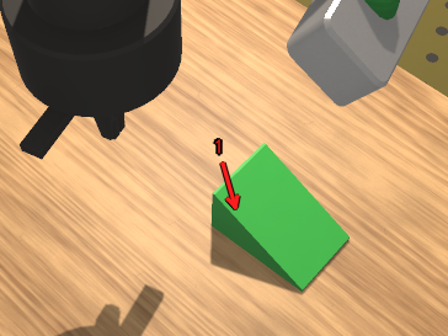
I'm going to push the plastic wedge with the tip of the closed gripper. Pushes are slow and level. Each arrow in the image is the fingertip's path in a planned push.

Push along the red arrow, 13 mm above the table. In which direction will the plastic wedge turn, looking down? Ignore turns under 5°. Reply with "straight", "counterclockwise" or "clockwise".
counterclockwise

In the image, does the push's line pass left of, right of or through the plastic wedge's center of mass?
Left of it

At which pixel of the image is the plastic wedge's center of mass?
(268, 212)

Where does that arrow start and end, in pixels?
From (222, 163) to (235, 207)
